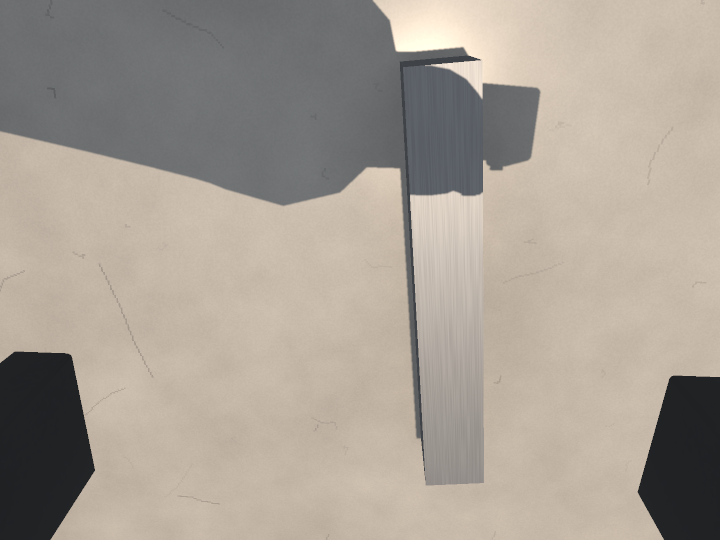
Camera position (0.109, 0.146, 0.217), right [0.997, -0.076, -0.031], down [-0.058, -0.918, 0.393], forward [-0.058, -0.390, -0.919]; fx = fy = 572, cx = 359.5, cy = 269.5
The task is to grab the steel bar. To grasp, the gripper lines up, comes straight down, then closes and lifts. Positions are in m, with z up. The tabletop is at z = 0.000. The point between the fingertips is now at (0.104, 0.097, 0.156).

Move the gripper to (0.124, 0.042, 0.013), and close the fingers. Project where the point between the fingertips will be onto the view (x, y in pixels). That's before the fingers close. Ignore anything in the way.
(431, 305)

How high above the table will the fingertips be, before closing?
0.013 m

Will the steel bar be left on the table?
No.
